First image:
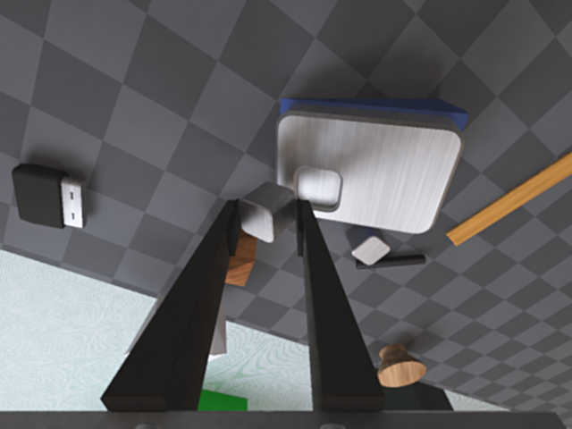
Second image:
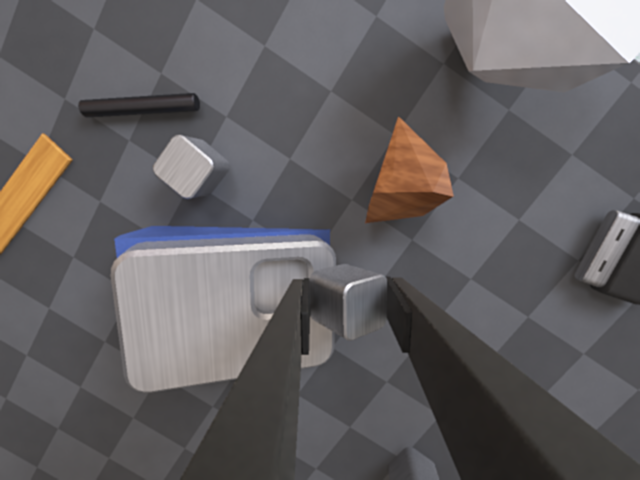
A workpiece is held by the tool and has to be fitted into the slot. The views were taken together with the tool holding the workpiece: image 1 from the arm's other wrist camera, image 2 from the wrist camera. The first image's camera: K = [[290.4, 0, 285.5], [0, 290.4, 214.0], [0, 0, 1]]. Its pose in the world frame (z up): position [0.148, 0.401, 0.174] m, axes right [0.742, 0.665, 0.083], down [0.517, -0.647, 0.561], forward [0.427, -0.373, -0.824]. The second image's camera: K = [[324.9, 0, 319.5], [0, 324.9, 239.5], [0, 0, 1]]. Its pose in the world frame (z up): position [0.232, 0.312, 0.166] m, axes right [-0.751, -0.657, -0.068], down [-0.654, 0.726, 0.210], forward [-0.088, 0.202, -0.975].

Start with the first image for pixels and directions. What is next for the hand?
Swing the workpiece's back end 18° to the right and 9° toward the viewer, pivoting on its leading end. Move the workpiece 14.8 mm to the right and 7.0 mm toward the viewer. Then slide it straight in.
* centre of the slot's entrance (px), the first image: (317, 190)
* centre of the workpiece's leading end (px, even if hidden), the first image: (280, 201)
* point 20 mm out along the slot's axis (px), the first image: (309, 210)
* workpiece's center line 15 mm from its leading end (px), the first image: (262, 215)
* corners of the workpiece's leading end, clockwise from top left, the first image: (265, 180), (296, 190), (296, 222), (267, 210)
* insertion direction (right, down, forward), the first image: [0.26, -0.54, 0.80]
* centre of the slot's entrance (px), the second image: (282, 288)
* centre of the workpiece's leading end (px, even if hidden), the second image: (330, 291)
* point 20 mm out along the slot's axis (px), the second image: (292, 308)
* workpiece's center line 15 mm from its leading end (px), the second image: (356, 302)
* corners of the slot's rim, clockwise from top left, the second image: (253, 263), (309, 259), (309, 311), (255, 317)
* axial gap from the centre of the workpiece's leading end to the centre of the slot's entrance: 13.2 mm
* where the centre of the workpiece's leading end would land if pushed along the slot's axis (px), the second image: (320, 280)
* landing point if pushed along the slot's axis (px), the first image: (287, 189)

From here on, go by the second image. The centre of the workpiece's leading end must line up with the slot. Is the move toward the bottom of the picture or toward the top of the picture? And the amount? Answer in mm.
1.9 mm down

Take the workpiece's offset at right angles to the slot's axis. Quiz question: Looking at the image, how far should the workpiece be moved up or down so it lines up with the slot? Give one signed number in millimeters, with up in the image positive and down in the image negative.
-1.9 mm

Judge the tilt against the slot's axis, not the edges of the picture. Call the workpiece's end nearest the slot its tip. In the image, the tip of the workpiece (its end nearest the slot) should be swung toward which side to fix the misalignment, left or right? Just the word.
right
